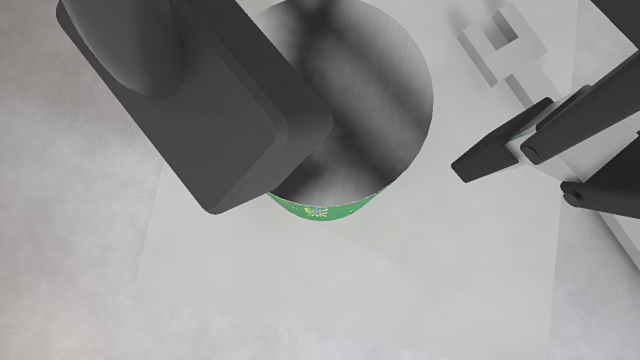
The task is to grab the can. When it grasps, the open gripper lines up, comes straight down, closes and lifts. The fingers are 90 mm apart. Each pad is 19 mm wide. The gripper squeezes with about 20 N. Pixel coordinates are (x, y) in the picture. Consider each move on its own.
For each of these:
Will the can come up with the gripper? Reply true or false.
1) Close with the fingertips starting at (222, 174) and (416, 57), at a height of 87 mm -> true
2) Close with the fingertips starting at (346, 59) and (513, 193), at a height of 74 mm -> false
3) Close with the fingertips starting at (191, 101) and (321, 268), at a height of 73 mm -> false
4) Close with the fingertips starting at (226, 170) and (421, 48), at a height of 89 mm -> true
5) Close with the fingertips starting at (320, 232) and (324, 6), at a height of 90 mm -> true
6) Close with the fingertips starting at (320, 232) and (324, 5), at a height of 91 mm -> true
